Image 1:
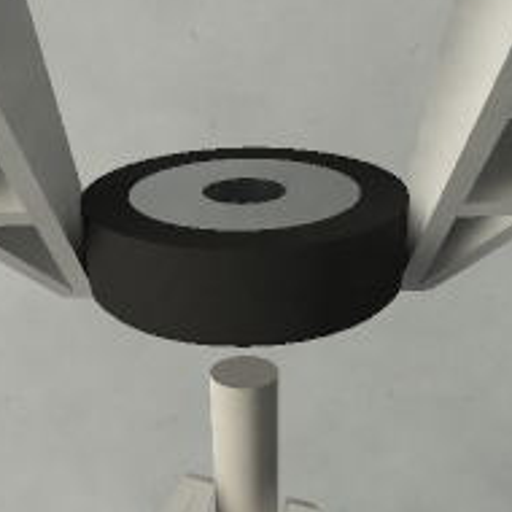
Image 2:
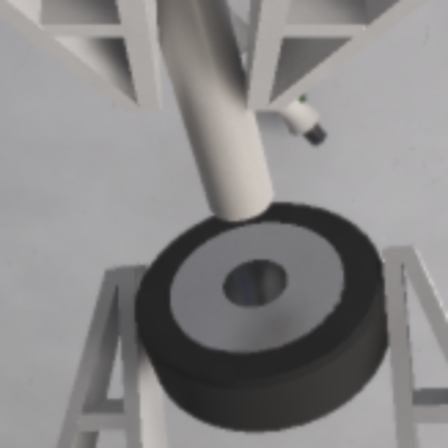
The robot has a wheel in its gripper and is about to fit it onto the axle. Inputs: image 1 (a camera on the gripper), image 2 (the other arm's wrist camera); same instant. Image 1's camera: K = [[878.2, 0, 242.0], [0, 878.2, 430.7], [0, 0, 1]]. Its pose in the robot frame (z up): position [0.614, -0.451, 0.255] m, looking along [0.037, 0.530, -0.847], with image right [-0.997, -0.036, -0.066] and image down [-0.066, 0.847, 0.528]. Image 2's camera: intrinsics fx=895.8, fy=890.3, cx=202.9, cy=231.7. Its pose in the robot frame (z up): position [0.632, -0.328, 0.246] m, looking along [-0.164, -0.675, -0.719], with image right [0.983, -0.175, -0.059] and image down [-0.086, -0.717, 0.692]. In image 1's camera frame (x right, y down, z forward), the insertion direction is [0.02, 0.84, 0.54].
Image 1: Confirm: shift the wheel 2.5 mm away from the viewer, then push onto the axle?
Yes. It's already straight, so go ahead.
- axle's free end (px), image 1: (244, 371)
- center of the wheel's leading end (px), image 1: (245, 280)
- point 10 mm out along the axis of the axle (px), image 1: (242, 294)
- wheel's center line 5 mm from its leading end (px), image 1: (245, 236)
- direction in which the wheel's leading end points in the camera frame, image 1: [0.02, 0.84, 0.54]
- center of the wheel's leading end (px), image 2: (255, 282)
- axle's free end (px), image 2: (240, 198)
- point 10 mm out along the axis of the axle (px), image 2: (255, 254)
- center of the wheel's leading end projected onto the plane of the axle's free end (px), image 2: (235, 212)
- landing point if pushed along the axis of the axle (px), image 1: (247, 382)
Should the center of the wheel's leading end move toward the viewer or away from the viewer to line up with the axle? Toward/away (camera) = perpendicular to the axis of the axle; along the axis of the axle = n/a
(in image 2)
away
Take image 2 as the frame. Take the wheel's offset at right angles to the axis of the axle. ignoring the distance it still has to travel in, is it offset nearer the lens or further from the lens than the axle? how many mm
nearer the lens, 2.3 mm
